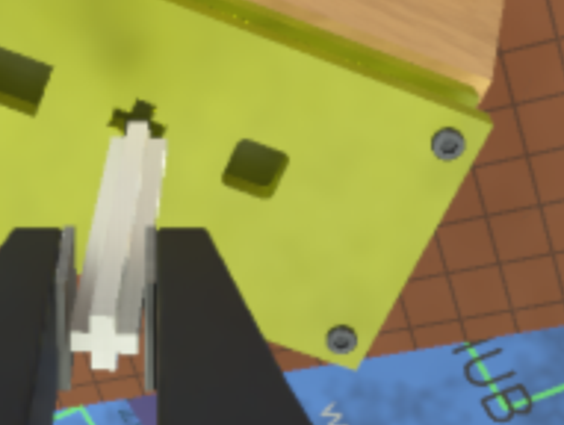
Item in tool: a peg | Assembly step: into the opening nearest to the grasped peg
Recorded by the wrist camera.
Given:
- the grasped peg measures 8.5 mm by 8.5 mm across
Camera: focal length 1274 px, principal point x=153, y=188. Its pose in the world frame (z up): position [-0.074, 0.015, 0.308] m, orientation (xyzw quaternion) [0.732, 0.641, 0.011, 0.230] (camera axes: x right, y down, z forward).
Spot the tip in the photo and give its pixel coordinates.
x=138, y=146
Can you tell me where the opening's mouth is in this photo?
x=137, y=126
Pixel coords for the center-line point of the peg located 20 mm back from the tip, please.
x=125, y=219
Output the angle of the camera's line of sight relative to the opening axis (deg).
24 degrees
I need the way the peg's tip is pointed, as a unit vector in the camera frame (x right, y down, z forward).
[0.08, -0.54, 0.84]
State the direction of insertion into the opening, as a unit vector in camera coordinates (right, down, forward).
[0.04, -0.45, 0.89]
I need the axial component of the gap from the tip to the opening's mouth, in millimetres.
13.6 mm
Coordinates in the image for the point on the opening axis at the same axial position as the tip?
x=132, y=162
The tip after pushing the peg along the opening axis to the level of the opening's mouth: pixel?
x=143, y=111
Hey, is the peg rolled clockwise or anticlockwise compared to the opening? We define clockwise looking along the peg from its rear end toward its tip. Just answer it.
Anticlockwise
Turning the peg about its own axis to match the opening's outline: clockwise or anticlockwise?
Clockwise
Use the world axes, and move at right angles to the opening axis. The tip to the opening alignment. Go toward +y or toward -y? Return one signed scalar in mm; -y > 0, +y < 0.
1.5
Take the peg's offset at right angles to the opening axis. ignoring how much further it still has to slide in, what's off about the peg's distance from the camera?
it's too close
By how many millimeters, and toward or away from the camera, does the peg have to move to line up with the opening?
2.8 mm away from the camera.
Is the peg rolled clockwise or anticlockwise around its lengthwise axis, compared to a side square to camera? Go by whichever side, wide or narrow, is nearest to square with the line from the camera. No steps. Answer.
Anticlockwise
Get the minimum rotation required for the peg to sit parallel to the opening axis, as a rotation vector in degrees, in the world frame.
[-4, -5, 2]
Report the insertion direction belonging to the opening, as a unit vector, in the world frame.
[-0.14, -0.22, -0.97]
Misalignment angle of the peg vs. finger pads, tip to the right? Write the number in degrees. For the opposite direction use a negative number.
5
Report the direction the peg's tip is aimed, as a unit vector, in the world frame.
[-0.23, -0.15, -0.96]
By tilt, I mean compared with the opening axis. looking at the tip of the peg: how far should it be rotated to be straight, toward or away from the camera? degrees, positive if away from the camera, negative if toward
+6°
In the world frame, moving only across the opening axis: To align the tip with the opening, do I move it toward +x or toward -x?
+x
